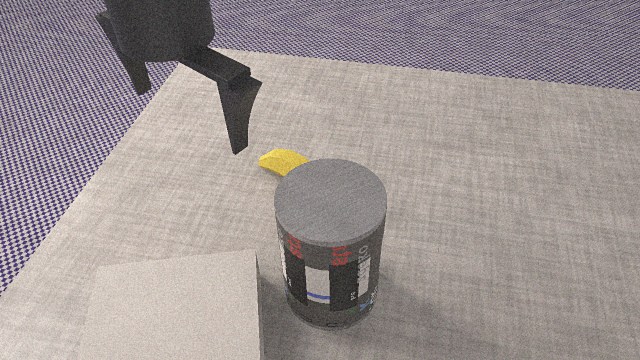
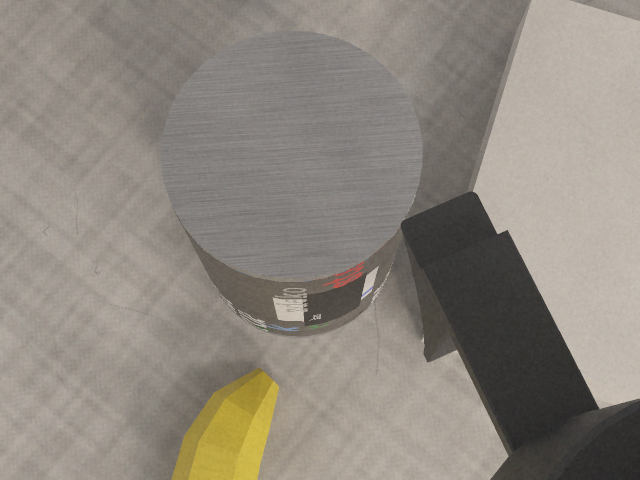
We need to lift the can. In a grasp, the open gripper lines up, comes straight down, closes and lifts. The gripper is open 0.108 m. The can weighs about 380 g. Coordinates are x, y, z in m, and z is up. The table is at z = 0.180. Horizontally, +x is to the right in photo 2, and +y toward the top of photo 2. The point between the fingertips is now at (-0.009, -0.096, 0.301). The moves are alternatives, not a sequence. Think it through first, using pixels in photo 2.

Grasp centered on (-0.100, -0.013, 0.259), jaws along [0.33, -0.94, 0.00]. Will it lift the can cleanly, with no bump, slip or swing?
Open fingertips: (150, 106) and (257, 430)
Their height above the table: 0.079 m
Way in: clear.
The fingers overlap it by 0.031 m from their tips.
They meet a corner or a slope.
That's too steep for friction to hold.
Answer: No

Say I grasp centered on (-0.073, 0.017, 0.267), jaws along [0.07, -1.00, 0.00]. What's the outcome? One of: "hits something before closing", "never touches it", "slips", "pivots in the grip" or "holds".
Open fingertips: (281, 1) and (302, 335)
Their height above the table: 0.087 m
Way in: clear.
The fingers overlap it by 0.023 m from their tips.
Width at the pads: 0.074 m
Once gripped, the pads press on it head-on.
Weight: about 380 g
Center of mass: (296, 205), 0.001 m horizontally from the middle of where it's gripped
The pads can hold that.
Answer: holds

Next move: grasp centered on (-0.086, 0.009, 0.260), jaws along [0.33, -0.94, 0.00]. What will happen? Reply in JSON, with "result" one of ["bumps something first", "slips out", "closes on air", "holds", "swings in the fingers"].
Open fingertips: (196, 43) and (306, 356)
Their height above the table: 0.080 m
Way in: clear.
The fingers overlap it by 0.030 m from their tips.
Width at the pads: 0.072 m
Once gripped, the pads press on it about 10° from head-on.
Weight: about 380 g
Center of mass: (296, 205), 0.014 m horizontally from the middle of where it's gripped
The pads can hold that.
Answer: {"result": "holds"}

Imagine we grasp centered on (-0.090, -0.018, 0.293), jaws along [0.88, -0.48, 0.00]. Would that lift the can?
Open fingertips: (58, 163) and (404, 347)
Their height above the table: 0.113 m
Way in: clear.
Between the pads: nothing. They close 0.003 m short of it.
Answer: No.

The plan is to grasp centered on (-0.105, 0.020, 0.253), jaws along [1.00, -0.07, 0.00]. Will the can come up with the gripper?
Open fingertips: (26, 155) and (361, 178)
Their height above the table: 0.073 m
Way in: a finger hits the can at (373, 155).
Answer: No.

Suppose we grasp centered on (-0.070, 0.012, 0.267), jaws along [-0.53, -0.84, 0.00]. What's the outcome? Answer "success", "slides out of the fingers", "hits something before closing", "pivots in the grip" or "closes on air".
Open fingertips: (200, 324) and (391, 39)
Their height above the table: 0.087 m
Way in: clear.
The fingers overlap it by 0.023 m from their tips.
Width at the pads: 0.073 m
Once gripped, the pads press on it head-on.
Weight: about 380 g
Center of mass: (296, 205), 0.002 m horizontally from the middle of where it's gripped
The pads can hold that.
Answer: success
